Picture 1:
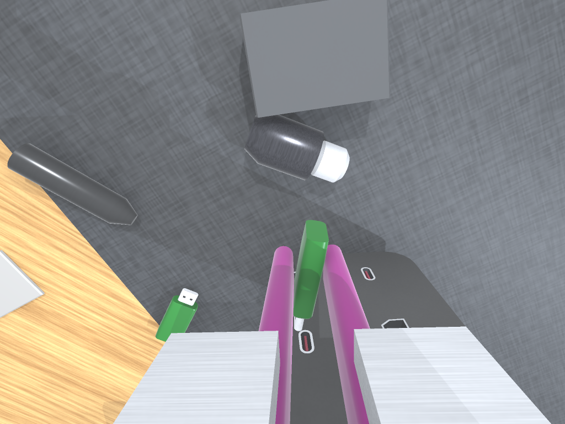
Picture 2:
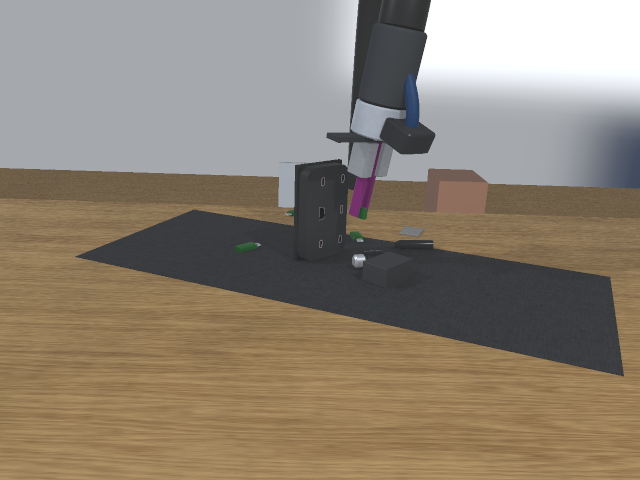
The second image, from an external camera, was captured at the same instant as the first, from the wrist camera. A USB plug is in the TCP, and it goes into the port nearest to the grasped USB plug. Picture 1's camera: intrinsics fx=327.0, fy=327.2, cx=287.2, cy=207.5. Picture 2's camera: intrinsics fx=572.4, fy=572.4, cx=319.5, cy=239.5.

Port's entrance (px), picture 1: (306, 341)
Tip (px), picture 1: (297, 321)
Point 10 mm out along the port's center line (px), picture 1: (305, 316)
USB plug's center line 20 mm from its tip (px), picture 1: (308, 268)
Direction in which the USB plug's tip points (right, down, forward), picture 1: [-0.15, 0.91, 0.39]
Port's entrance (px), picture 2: (341, 209)
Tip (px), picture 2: (349, 208)
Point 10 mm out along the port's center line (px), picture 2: (347, 211)
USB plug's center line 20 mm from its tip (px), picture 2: (358, 212)
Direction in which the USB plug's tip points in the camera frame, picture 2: [-0.51, -0.25, 0.82]
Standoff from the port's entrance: 11 mm
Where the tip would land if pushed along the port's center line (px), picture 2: (343, 206)
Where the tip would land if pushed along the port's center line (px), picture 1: (298, 348)

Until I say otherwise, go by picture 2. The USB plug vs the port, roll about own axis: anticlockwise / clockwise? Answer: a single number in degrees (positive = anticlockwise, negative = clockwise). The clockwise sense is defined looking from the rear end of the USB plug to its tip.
-4.4

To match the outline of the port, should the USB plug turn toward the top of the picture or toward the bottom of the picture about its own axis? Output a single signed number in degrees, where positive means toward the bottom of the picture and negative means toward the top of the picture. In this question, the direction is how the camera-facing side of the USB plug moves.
4.4

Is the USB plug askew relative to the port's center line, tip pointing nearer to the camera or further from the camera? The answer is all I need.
Further

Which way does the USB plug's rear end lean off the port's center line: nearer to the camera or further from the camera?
Nearer

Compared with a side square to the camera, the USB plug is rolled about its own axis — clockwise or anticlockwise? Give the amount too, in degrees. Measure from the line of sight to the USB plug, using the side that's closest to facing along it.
Hard to tell from this view: somewhere between 3.0° clockwise and 46.0° anticlockwise. I'd look again from closer, or from another side.

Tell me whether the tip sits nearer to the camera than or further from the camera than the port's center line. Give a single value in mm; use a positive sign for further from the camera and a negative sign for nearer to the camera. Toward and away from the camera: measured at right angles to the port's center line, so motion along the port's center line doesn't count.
1
